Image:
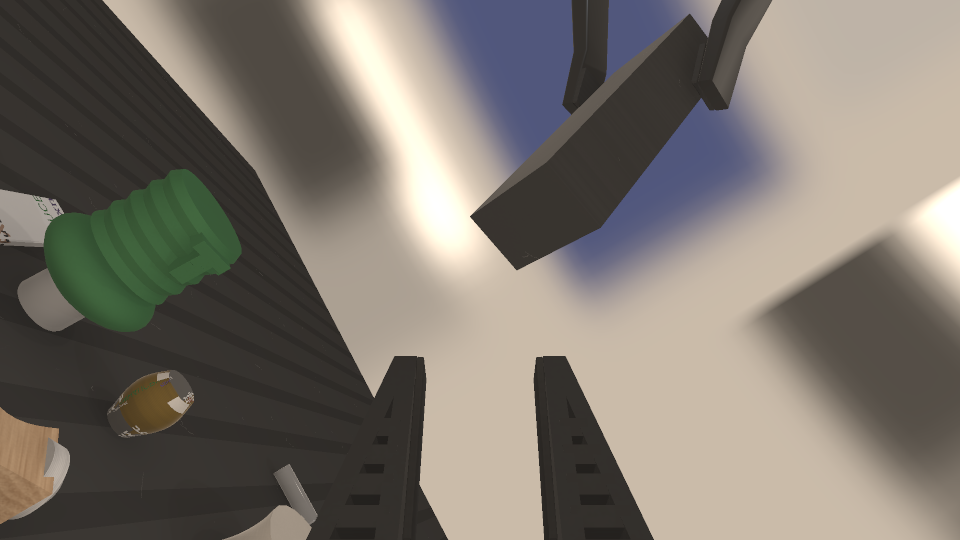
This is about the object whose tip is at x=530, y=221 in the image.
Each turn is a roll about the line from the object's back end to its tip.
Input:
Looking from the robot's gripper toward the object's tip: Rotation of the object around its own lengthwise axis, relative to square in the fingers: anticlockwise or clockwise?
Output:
Clockwise

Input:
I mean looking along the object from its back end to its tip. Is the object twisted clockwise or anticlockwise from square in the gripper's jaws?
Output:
Clockwise

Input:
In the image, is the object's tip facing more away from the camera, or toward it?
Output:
Toward

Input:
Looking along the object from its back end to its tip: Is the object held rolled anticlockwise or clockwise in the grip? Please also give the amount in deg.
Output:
Clockwise, 24 deg
